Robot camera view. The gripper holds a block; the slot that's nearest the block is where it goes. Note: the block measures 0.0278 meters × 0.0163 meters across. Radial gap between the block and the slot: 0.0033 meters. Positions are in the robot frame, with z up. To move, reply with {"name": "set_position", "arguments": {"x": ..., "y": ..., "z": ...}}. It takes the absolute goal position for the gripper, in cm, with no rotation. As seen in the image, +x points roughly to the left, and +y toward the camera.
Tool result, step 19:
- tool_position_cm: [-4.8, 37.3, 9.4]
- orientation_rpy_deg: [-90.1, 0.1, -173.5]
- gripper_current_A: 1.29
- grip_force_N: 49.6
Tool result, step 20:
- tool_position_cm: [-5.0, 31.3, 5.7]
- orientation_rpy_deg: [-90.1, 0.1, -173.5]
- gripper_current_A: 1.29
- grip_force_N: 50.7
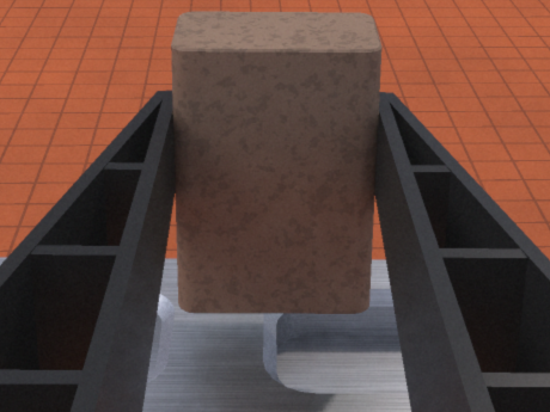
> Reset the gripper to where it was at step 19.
{"name": "set_position", "arguments": {"x": -4.8, "y": 37.3, "z": 9.4}}

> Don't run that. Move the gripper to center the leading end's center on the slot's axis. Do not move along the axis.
{"name": "set_position", "arguments": {"x": -6.8, "y": 31.3, "z": 5.7}}
